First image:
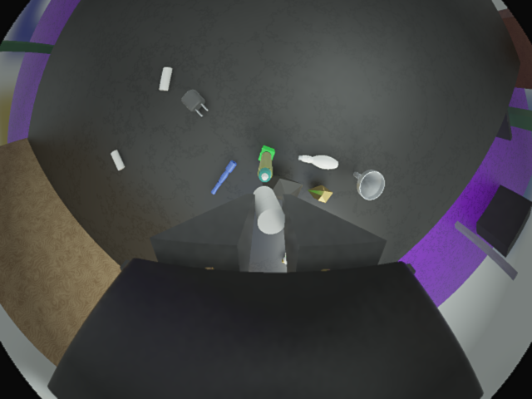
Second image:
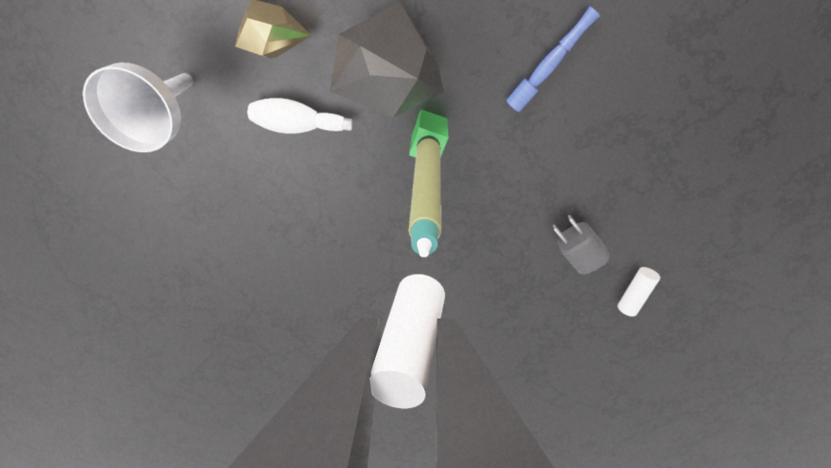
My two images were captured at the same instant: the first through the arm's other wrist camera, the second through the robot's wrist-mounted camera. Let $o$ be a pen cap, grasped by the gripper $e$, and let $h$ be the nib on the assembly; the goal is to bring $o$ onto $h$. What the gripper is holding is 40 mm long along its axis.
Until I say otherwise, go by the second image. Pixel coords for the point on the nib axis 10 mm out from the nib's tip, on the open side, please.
(423, 268)
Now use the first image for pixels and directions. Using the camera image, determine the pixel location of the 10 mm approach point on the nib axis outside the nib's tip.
(264, 181)
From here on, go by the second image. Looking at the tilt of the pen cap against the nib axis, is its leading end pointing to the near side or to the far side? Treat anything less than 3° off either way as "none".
none
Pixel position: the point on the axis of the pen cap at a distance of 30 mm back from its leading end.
(403, 361)
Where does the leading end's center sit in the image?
(421, 292)
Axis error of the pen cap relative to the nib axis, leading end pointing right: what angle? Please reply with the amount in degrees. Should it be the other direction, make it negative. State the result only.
8
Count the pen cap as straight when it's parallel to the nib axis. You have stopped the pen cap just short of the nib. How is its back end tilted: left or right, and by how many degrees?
Left, 8°
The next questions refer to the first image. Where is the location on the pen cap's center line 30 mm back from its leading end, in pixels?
(269, 214)
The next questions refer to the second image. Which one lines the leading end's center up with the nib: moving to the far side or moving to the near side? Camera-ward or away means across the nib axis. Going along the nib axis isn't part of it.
Far side
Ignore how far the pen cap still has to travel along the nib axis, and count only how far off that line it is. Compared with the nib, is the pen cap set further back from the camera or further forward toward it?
Further forward
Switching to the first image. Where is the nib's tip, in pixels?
(264, 178)
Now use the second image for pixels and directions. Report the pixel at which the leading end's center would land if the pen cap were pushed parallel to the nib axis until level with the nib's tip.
(423, 243)
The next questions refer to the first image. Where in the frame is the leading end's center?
(263, 196)
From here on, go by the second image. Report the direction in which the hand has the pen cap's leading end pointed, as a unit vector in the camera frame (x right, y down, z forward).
[0.19, -0.58, 0.79]
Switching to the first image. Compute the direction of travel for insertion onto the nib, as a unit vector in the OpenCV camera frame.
[0.02, -0.36, 0.93]
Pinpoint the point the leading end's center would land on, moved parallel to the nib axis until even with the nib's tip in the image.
(264, 183)
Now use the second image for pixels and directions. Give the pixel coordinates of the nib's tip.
(423, 253)
